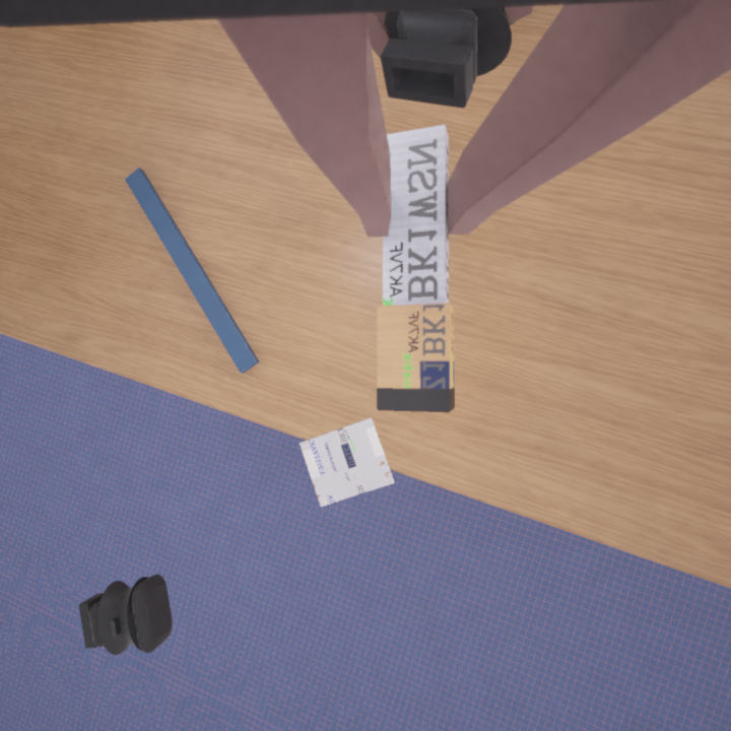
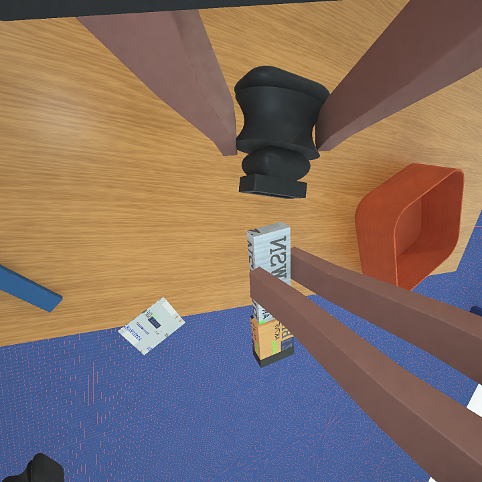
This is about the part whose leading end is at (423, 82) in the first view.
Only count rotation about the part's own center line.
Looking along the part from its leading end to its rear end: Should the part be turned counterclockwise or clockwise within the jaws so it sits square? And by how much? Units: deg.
Counterclockwise, 27.0 degrees
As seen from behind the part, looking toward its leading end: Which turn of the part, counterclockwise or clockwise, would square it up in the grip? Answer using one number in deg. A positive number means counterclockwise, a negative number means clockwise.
-27.0
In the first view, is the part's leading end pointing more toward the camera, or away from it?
Toward
